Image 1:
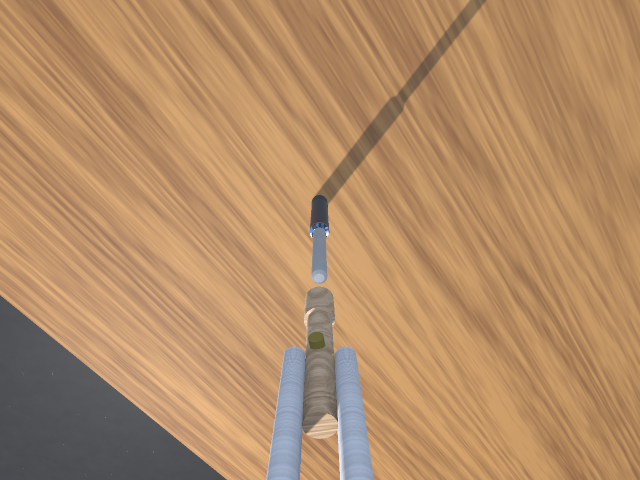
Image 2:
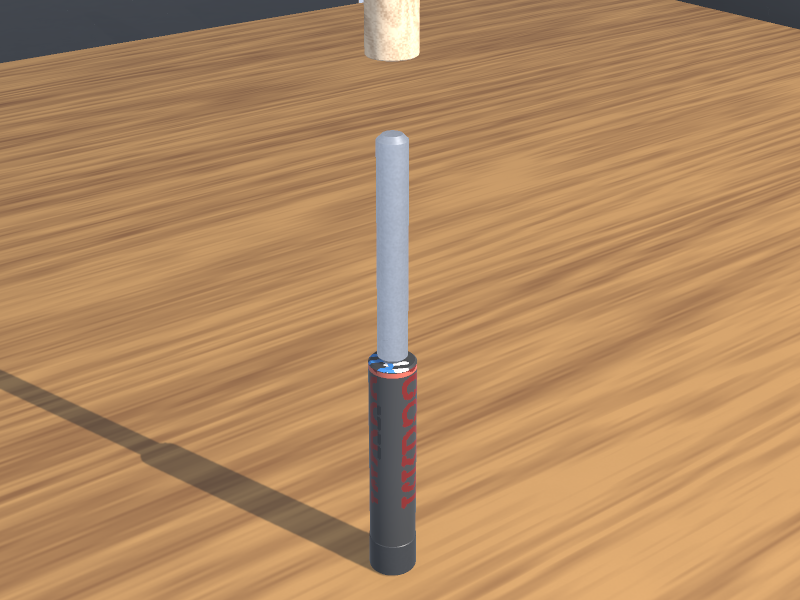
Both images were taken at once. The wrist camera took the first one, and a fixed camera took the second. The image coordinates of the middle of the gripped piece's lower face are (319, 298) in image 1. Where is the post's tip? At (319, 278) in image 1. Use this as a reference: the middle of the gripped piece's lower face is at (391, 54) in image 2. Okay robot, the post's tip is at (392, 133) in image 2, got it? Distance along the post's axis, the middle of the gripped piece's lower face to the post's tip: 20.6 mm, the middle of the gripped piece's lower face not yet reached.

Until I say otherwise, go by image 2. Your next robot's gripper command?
It's lined up and straight, so slide it straight on.
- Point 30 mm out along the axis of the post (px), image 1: (319, 309)
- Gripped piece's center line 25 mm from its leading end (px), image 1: (319, 330)
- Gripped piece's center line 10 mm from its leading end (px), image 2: (391, 14)
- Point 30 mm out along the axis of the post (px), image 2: (392, 16)
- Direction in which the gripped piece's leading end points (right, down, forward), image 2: [0.00, 0.89, 0.45]
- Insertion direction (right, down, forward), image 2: [0.00, 0.89, 0.45]
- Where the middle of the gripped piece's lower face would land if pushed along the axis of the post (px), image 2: (391, 133)
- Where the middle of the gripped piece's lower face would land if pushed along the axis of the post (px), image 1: (319, 277)
